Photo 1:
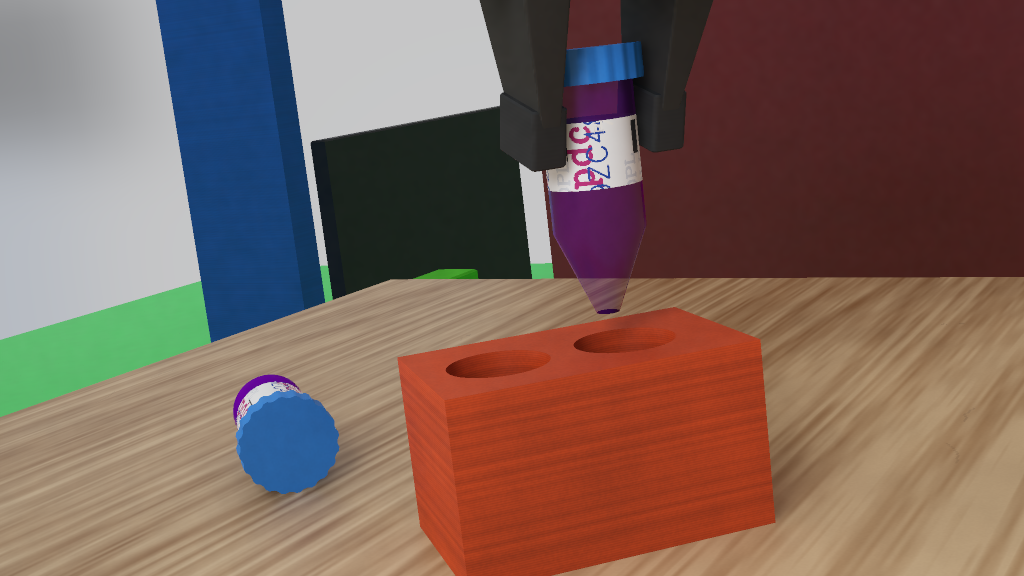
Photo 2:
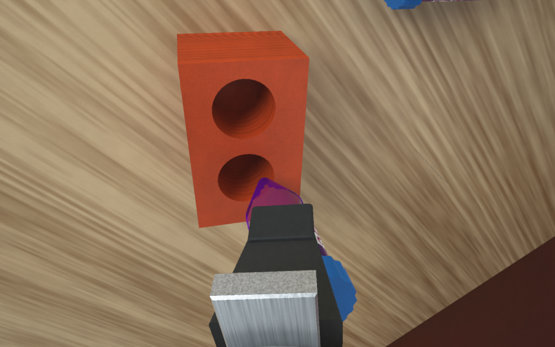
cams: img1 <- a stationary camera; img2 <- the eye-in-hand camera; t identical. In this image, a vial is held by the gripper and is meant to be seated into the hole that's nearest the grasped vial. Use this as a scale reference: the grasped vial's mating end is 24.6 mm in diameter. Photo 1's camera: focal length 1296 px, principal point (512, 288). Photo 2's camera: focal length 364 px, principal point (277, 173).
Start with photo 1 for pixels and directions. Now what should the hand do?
Move the vial 3.5 mm to the right and 6.5 mm nearer to the camera. Then push it straight in.

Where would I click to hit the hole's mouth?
(624, 339)

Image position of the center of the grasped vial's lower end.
(608, 311)

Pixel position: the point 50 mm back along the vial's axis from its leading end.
(588, 122)

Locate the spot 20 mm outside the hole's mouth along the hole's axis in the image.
(617, 264)

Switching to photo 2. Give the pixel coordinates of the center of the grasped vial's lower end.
(264, 183)

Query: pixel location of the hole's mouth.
(246, 178)

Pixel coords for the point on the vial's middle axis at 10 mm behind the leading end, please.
(269, 195)

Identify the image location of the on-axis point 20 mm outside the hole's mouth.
(253, 204)

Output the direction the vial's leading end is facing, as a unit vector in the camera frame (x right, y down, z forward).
[-0.23, -0.54, 0.81]

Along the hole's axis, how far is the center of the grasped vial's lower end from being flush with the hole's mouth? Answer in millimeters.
6.6 mm

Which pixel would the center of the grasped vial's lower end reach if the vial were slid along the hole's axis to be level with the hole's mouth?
(261, 175)

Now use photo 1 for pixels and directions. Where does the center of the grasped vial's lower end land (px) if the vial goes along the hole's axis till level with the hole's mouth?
(610, 335)
